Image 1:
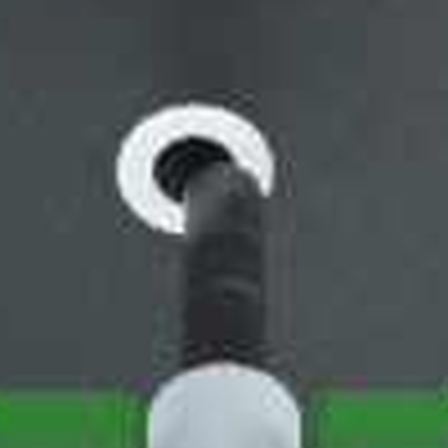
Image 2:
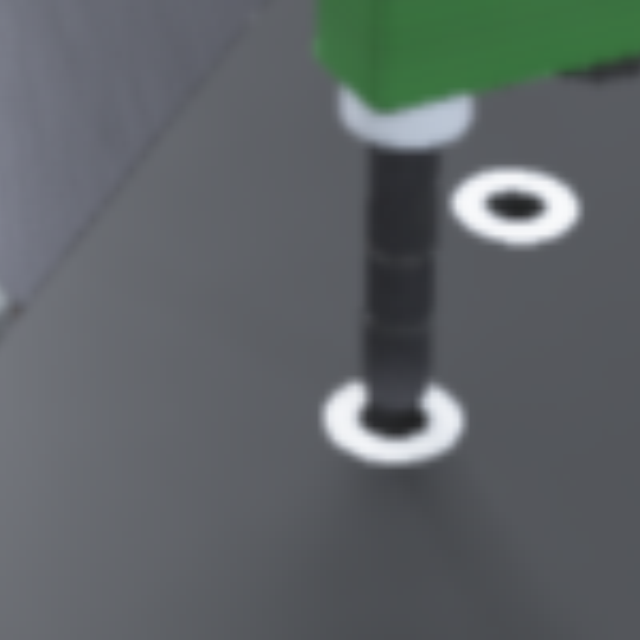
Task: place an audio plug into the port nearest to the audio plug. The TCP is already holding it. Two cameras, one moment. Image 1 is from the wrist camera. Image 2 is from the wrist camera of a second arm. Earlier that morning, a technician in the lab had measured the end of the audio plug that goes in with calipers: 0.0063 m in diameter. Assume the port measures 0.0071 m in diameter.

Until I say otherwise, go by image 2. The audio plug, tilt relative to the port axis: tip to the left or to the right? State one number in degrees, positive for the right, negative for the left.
0

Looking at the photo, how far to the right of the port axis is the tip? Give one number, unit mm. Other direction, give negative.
0.0

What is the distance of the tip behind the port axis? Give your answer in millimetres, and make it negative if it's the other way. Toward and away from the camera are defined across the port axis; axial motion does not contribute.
2.7

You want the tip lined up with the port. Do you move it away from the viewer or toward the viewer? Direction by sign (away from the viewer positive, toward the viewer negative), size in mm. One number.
-2.7
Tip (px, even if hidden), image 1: (224, 189)
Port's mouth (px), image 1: (195, 171)
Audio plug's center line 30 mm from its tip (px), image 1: (224, 424)
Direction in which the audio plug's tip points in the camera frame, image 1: [0.00, -0.61, 0.79]
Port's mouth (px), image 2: (393, 418)
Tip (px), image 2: (394, 396)
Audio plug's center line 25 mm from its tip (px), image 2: (404, 164)
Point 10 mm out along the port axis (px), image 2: (397, 329)
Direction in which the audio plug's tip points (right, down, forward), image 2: [-0.07, 0.74, 0.67]
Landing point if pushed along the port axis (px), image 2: (394, 401)
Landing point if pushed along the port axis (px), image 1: (224, 185)

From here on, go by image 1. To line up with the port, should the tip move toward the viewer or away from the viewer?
Toward
